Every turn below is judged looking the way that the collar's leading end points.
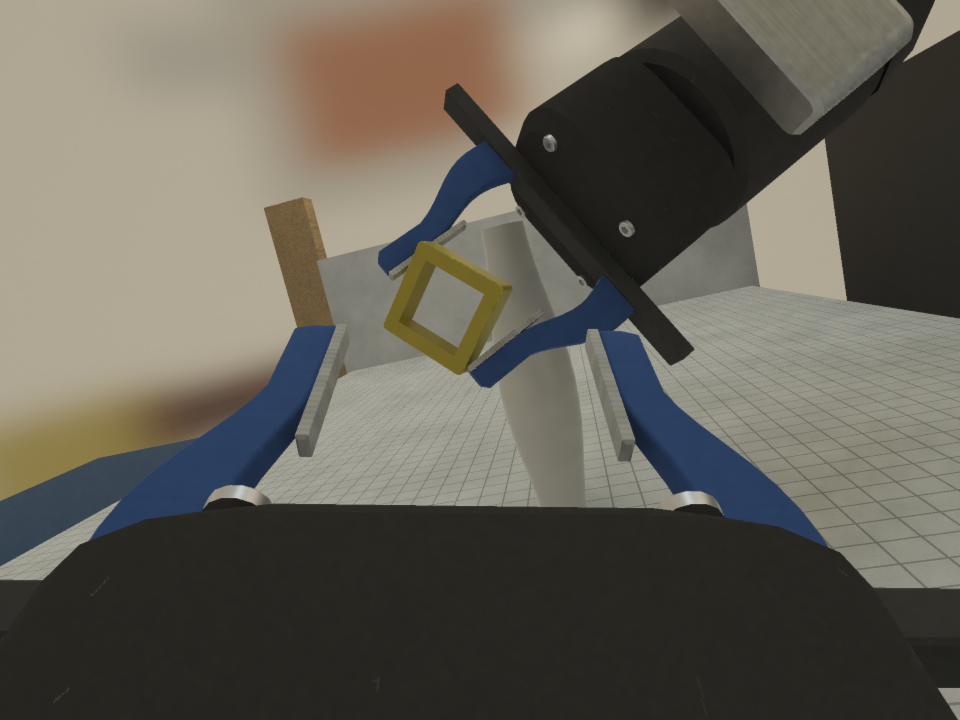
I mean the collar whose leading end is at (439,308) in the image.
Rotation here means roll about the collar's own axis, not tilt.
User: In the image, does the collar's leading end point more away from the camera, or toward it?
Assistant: Toward

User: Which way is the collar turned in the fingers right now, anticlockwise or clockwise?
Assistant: Clockwise

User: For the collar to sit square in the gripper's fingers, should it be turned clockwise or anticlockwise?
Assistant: Anticlockwise
